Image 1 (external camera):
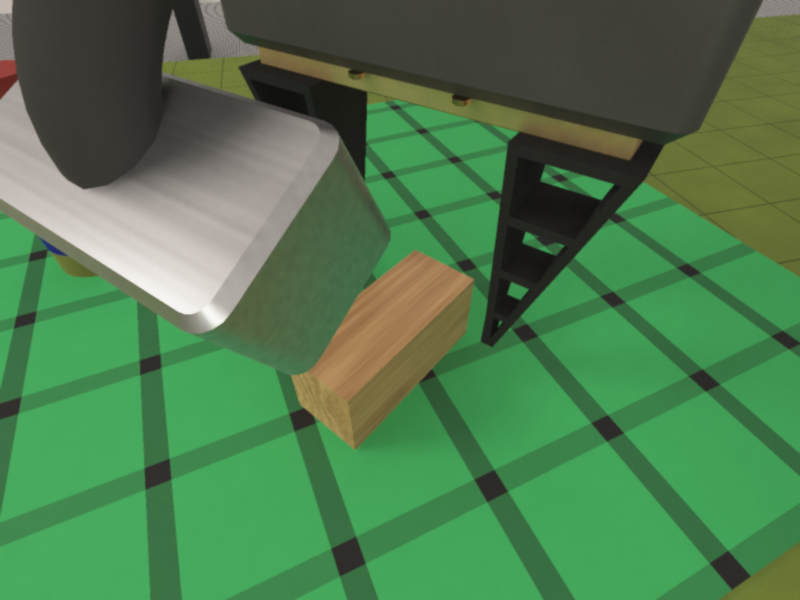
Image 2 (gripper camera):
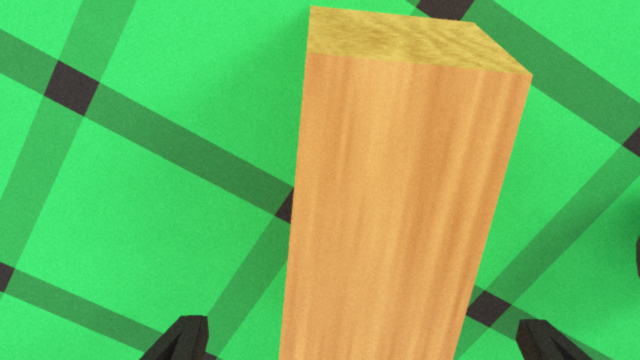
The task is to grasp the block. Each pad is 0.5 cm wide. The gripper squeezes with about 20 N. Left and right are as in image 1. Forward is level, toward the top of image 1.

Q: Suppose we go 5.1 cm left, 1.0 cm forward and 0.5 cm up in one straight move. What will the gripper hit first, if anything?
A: The block
